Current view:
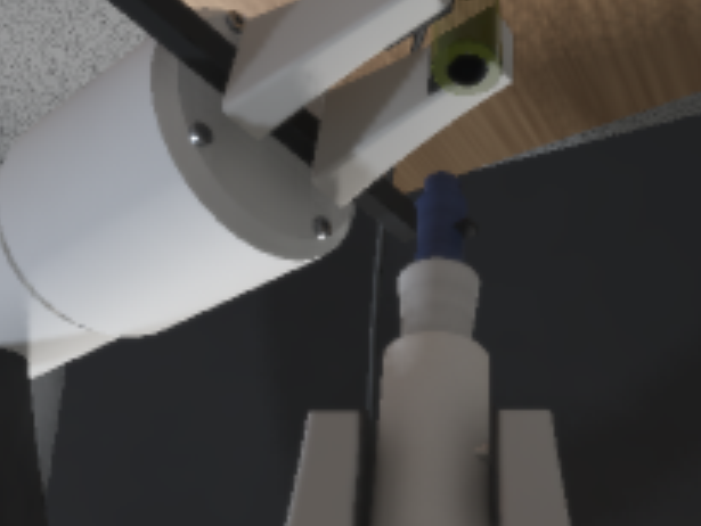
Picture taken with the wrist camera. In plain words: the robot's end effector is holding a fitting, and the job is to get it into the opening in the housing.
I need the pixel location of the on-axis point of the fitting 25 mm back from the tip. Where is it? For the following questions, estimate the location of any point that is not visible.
(438, 303)

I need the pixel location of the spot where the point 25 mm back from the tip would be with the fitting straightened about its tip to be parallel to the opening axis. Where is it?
(440, 303)

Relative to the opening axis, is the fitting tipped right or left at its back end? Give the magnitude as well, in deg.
1° left

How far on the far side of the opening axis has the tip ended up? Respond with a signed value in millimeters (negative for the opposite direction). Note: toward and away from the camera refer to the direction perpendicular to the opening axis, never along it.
+11

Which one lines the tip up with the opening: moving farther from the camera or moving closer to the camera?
Closer

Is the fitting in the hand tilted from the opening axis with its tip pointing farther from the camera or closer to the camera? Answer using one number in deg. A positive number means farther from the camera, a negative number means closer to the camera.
0

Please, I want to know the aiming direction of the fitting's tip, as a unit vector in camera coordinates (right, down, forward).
[0.05, -0.77, 0.64]

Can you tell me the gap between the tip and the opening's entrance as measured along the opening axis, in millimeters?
16

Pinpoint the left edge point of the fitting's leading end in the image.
(423, 183)

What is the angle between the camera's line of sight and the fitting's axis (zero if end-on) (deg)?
47

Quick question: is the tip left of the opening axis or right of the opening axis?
Left

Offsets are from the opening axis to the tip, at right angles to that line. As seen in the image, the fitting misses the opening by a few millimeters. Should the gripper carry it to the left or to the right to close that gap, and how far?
To the right, 4 mm

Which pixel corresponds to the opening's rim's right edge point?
(487, 70)

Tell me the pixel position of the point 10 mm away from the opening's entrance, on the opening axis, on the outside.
(467, 109)

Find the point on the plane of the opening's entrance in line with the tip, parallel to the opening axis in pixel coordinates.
(443, 118)

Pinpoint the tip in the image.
(442, 183)

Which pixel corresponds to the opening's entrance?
(467, 70)
